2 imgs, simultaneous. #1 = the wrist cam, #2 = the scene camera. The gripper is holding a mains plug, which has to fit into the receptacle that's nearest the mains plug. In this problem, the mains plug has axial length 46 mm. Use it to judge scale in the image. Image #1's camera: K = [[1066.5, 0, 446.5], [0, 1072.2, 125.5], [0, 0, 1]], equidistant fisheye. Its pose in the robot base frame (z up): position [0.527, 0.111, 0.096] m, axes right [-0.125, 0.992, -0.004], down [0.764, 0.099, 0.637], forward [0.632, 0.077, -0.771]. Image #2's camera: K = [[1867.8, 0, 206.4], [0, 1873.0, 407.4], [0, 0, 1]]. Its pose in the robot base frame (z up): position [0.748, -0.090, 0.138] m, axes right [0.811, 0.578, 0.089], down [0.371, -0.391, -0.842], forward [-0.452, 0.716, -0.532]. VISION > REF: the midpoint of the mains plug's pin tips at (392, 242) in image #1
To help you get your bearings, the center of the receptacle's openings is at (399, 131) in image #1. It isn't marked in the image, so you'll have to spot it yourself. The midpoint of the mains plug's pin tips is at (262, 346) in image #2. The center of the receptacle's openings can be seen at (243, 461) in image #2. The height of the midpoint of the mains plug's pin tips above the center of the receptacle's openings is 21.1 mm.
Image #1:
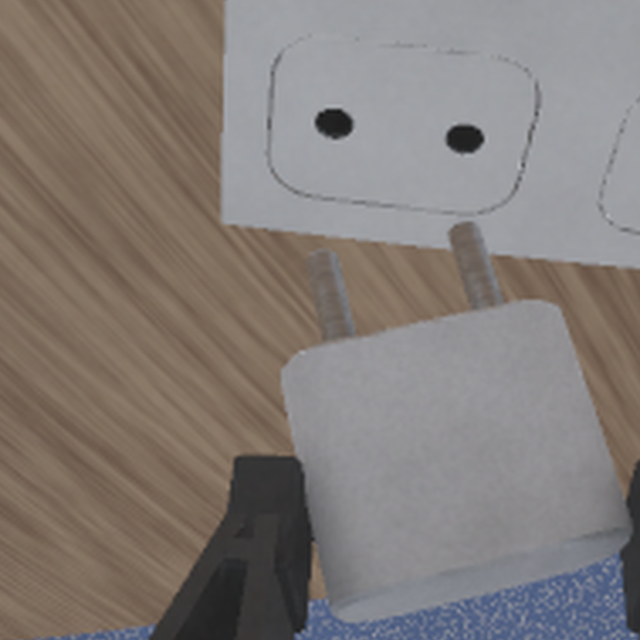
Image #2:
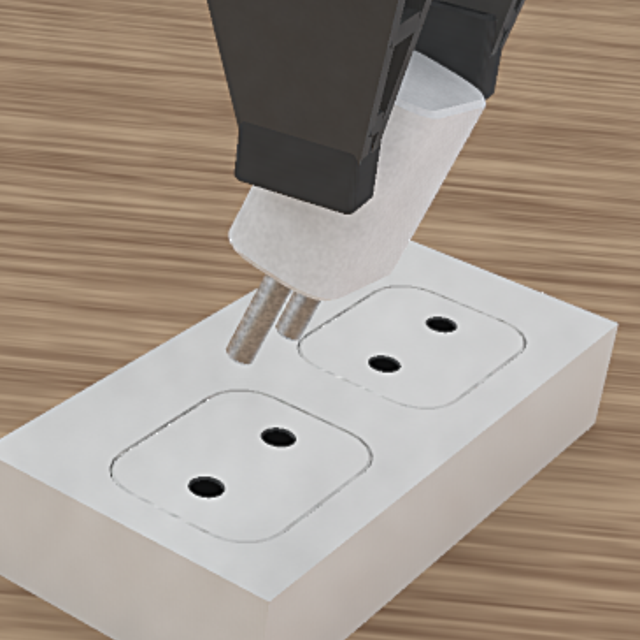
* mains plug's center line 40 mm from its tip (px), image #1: (472, 537)
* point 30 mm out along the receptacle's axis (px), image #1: (390, 288)
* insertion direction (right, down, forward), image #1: [0.00, -0.64, 0.77]
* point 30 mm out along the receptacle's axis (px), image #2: (263, 291)
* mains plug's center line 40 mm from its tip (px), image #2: (390, 109)
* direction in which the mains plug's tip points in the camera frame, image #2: [-0.43, 0.81, 0.39]
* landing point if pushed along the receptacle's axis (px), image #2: (248, 464)
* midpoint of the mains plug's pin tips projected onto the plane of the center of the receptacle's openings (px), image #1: (398, 136)
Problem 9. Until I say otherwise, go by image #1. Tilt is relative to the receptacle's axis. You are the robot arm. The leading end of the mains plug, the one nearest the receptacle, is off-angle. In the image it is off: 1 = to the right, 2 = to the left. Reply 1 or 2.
2
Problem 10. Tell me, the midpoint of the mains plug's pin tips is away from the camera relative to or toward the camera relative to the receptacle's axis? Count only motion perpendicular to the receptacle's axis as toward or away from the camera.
away
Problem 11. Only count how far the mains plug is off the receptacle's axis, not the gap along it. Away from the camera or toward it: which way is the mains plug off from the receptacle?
away
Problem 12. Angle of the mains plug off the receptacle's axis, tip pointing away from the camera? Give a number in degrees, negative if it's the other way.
-15
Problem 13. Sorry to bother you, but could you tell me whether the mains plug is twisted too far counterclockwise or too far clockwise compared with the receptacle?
Counterclockwise
